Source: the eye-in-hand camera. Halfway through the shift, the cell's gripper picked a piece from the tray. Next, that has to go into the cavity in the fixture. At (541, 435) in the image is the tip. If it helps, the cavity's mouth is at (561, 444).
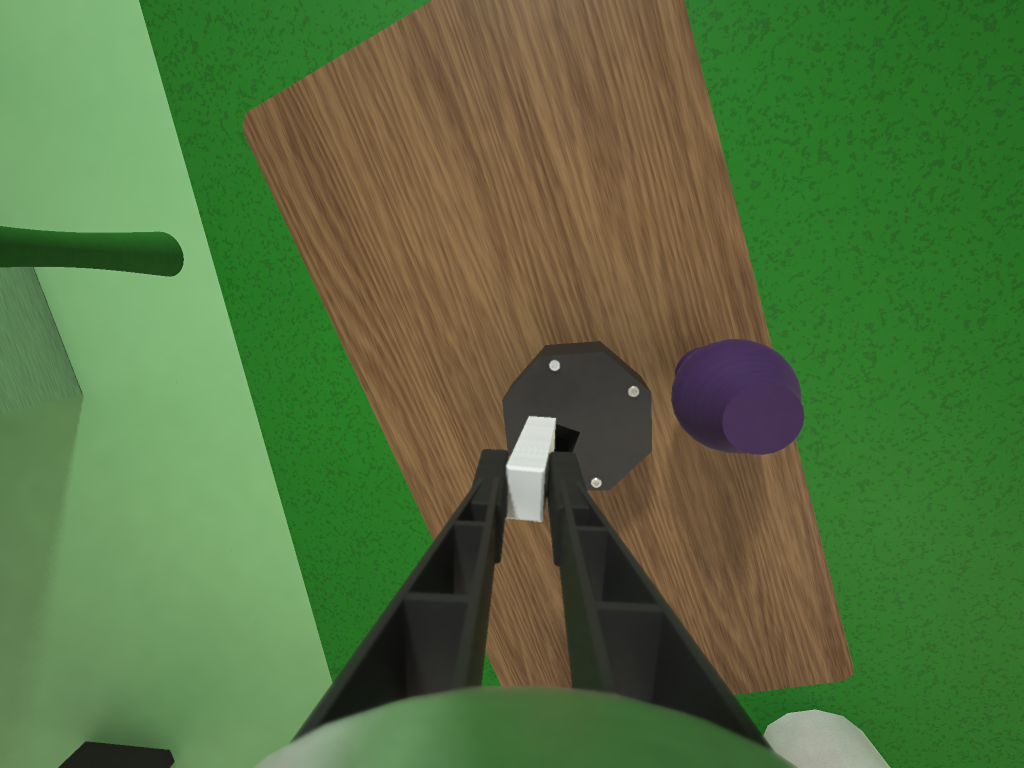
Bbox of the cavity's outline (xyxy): [542, 423, 580, 464]
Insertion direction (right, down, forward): [0.15, -0.26, 0.95]
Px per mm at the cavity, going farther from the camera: 1.6
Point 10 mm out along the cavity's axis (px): (560, 451)
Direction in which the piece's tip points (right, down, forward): [0.16, -0.19, 0.97]
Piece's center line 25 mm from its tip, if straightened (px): (536, 457)
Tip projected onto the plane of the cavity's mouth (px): (547, 411)
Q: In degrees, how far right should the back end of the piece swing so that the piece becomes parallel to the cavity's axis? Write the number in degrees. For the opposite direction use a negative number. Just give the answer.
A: +1
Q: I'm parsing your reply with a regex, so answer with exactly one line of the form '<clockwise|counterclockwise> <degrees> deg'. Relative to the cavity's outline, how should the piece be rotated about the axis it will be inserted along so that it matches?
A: clockwise 16 deg
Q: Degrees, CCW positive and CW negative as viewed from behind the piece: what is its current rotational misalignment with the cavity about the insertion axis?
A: 16°
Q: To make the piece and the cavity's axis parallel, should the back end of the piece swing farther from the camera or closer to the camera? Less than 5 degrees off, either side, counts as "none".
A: none
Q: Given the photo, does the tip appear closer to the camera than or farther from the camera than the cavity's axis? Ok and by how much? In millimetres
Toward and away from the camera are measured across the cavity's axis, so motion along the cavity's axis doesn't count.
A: 18.4 mm closer
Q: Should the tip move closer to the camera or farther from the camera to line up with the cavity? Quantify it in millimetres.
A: 18.4 mm farther
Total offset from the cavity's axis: 21.3 mm
